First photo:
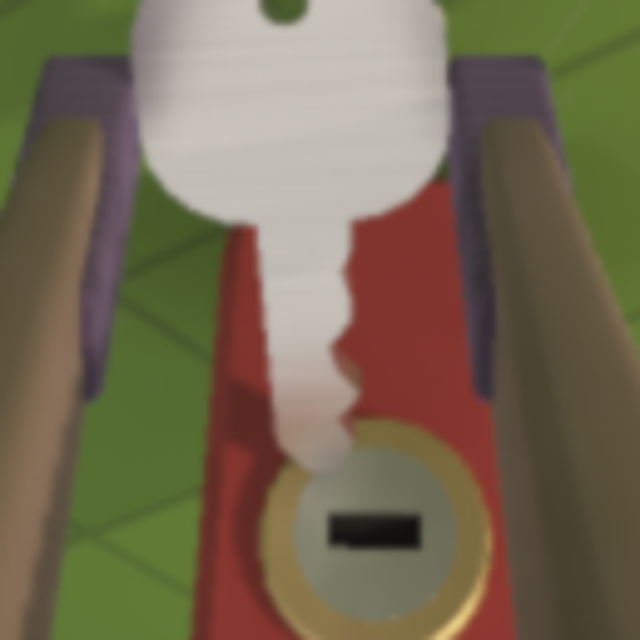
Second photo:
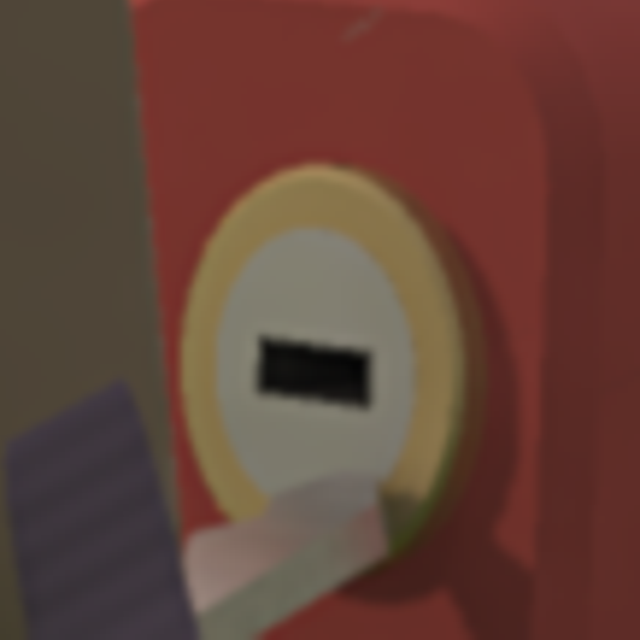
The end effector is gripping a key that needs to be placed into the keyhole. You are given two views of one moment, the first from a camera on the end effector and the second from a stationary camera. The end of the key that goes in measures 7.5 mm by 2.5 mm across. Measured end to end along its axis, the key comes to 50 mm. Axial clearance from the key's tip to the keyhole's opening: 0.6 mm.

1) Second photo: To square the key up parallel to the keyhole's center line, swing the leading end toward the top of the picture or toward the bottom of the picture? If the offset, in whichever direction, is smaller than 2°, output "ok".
Down

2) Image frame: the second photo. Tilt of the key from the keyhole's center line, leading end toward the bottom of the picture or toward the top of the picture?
Up

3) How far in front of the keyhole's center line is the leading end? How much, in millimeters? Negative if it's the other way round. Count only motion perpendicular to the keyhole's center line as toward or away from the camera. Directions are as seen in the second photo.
3

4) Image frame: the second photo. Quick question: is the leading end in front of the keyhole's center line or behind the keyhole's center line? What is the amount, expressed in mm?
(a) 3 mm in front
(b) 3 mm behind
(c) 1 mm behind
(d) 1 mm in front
a

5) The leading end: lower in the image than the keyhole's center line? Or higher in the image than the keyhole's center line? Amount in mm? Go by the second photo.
6 mm lower
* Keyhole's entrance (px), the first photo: [374, 531]
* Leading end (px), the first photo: [324, 460]
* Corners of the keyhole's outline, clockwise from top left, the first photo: [327, 512], [421, 514], [422, 550], [327, 548]
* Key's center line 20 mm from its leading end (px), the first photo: [307, 259]
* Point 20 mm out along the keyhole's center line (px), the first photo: [372, 401]
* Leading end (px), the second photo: [364, 496]
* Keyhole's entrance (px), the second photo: [314, 372]
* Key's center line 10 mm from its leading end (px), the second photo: [220, 584]
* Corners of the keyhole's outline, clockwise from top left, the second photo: [258, 334], [374, 350], [371, 410], [256, 394]
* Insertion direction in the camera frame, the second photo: [0.64, 0.04, 0.77]
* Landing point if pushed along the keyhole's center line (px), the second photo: [374, 495]
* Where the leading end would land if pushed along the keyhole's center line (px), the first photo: [325, 464]

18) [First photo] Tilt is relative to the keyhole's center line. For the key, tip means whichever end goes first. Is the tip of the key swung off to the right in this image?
Yes.

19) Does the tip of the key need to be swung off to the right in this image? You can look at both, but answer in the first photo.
No.
